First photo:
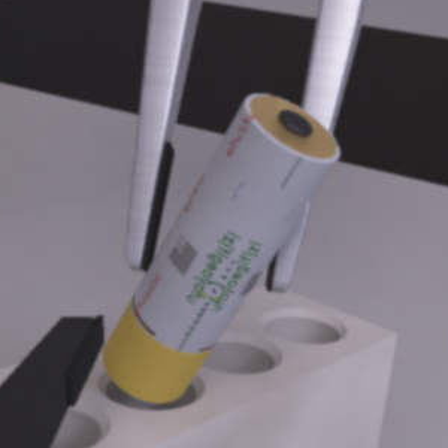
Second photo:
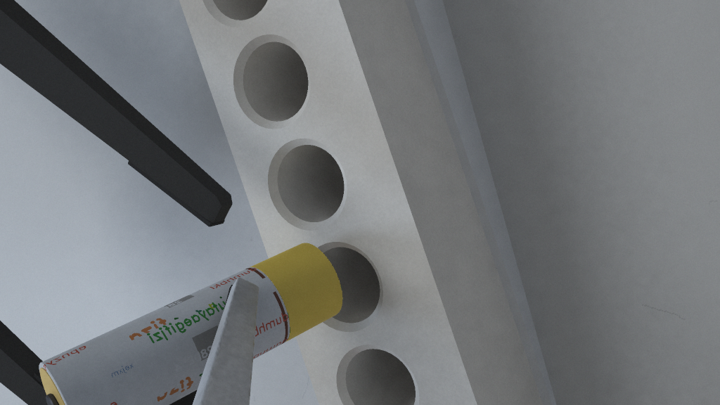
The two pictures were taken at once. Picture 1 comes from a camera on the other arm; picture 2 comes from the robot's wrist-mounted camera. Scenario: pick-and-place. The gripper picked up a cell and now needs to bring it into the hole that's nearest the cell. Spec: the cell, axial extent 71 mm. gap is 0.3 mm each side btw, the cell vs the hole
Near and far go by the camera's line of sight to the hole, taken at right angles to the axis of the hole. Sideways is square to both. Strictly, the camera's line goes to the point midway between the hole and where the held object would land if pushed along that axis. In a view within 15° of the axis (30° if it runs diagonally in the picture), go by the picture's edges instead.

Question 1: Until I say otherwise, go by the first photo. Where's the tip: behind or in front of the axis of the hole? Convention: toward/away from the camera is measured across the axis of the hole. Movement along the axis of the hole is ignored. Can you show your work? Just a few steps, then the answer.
The first photo: tip at [144, 368], hole at [151, 384]
The second photo: tip at [318, 279], hole at [341, 287]
Let g be the gap along the axis, d the offset away from the first photo's camera, and s the offset to the right in the first photo
s ≈ -1.9 mm
In the first photo it looks 3.5 mm out along the axis: 0.89 g + 0.46 d = 3.5
In the second photo it looks -4.8 mm across the axis (down is positive): 0.84 d + 0.55 s = -4.8
Solving: g = 6.2 mm, d = -4.5 mm
Answer: in front
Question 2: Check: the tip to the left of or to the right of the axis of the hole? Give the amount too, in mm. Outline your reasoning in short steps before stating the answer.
Tip at [144, 368], hole at [151, 384]
Gap along the axis ≈ 6.2 mm
Pushed straight in, it lands at [142, 392]
Its miss has a component of 8.4 px to the left
Scale that way ≈ 4.31 px/mm
Offset = 8.4 / 4.31 = 1.9 mm
Answer: left, 1.9 mm
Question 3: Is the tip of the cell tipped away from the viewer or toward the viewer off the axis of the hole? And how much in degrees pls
away, 17 degrees
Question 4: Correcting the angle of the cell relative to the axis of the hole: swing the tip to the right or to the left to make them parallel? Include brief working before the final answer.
Tip at [144, 368]
50 mm back along its center line: [245, 205]
If it were straight, that would be at [159, 155]
The difference has a component of 87.4 px to the right
At about 4.87 px/mm, that's 87.4 / 4.87 = 17.9 mm
Its tail end leans asin(17.9 / 50) = 21° that way, so its tip points to the left
Answer: right
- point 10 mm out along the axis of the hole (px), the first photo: [154, 346]
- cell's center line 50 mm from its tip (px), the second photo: [145, 365]
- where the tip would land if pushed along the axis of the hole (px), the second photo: [330, 272]
